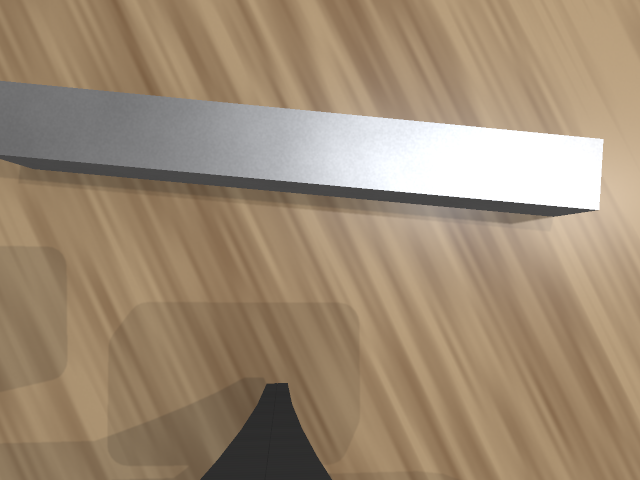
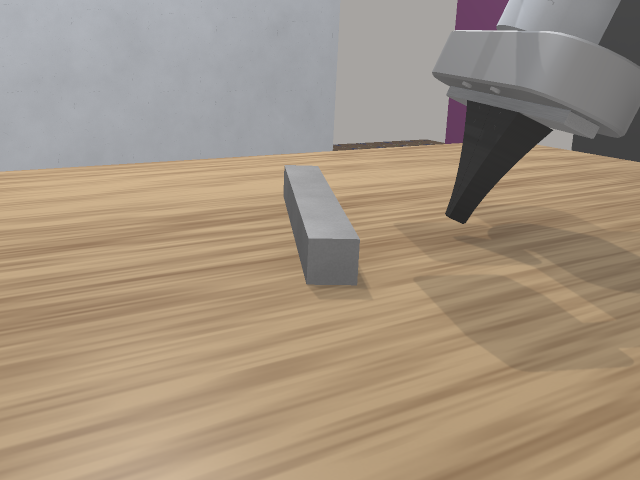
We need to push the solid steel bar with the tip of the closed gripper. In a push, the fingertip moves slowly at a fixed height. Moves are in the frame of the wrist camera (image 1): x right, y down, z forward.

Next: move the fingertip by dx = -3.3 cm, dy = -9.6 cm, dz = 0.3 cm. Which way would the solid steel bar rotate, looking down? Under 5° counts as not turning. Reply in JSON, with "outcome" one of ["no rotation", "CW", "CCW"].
{"outcome": "CW"}

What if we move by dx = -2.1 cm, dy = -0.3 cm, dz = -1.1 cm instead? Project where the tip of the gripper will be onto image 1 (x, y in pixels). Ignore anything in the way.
(191, 401)

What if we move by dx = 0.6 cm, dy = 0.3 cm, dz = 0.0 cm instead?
(299, 404)

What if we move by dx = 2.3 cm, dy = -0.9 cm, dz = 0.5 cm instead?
(356, 356)
